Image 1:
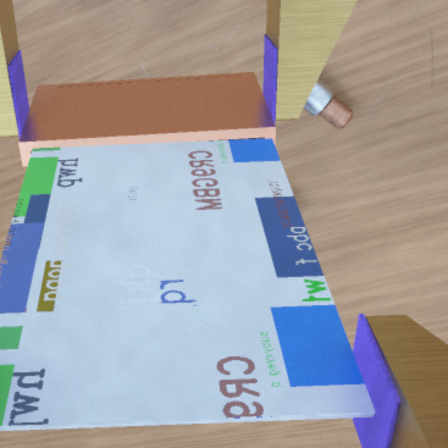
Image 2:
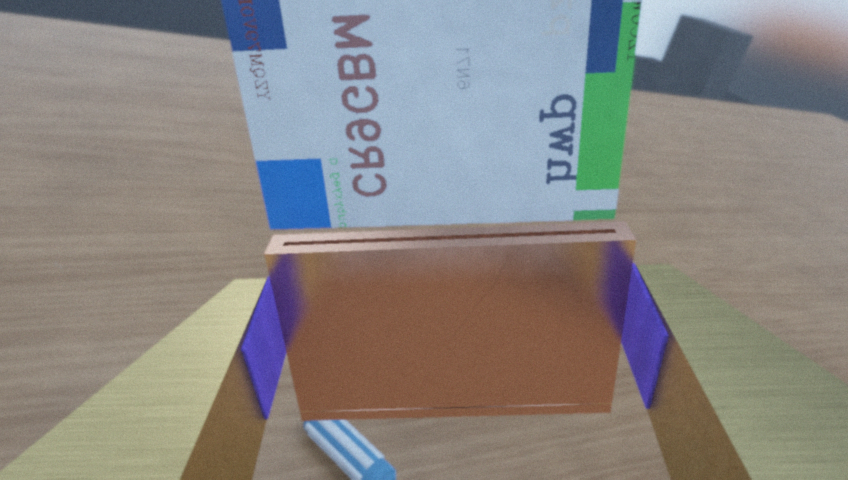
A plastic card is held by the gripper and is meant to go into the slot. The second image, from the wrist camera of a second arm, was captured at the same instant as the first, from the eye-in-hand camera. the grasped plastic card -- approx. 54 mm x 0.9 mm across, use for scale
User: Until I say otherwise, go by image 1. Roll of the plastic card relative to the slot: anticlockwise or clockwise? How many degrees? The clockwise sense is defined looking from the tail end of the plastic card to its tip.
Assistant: Clockwise, 1°

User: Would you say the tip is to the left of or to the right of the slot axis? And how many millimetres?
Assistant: Right, 1 mm

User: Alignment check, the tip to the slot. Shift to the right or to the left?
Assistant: Left

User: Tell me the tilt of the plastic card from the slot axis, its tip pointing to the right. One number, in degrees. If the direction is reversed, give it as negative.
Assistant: 0

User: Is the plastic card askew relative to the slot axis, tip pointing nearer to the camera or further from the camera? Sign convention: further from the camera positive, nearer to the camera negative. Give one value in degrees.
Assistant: 0

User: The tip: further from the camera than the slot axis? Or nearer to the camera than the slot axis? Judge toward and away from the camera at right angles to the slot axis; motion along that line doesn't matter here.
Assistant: Nearer

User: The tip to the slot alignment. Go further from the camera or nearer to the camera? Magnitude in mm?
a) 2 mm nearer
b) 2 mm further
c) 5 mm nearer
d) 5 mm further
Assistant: b
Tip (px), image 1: (152, 144)
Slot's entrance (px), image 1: (147, 147)
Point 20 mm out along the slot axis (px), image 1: (148, 186)
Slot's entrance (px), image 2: (447, 237)
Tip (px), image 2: (439, 223)
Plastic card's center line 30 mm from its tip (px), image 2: (430, 23)
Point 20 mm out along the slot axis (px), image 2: (442, 119)
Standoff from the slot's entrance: 4 mm
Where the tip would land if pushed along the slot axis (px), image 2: (440, 244)
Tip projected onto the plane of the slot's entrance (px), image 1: (151, 137)

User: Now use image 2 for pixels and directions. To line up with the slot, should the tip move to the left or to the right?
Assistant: Right
